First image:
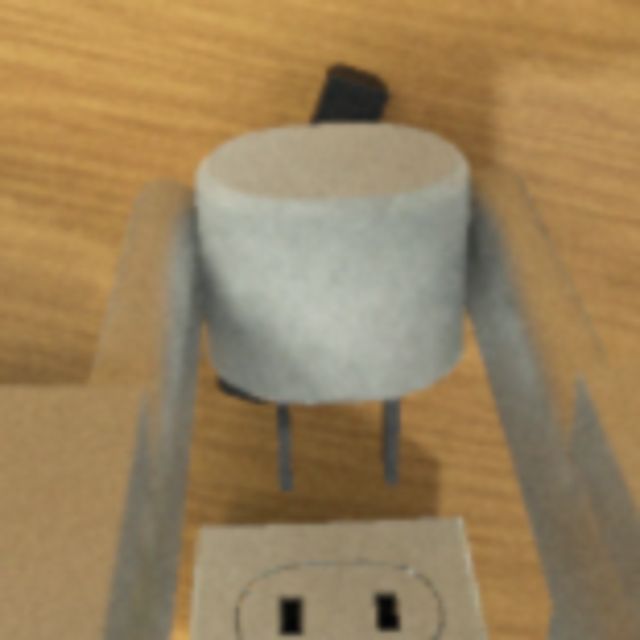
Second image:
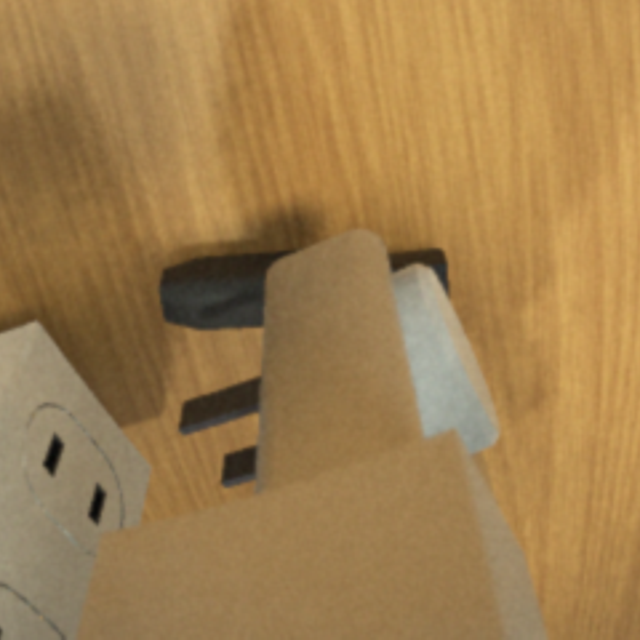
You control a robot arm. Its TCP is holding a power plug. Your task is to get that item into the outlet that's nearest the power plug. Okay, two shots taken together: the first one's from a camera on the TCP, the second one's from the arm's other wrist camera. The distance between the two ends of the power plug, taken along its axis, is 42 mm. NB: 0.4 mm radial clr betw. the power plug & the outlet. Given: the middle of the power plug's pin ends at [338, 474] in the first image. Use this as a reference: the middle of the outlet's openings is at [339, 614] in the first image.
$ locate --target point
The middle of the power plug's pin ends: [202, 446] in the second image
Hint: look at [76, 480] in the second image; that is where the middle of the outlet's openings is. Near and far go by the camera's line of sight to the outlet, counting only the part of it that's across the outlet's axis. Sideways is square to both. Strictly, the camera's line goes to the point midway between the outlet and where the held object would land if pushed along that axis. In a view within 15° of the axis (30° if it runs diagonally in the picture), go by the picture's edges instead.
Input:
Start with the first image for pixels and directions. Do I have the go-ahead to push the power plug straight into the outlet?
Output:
Yes. It's lined up and straight, so push it straight in.
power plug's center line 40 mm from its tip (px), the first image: [332, 173]
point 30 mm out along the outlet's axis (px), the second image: [241, 434]
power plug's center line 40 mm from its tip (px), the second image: [454, 356]
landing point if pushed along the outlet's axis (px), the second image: [75, 480]
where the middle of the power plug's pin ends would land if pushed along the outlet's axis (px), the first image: [339, 614]
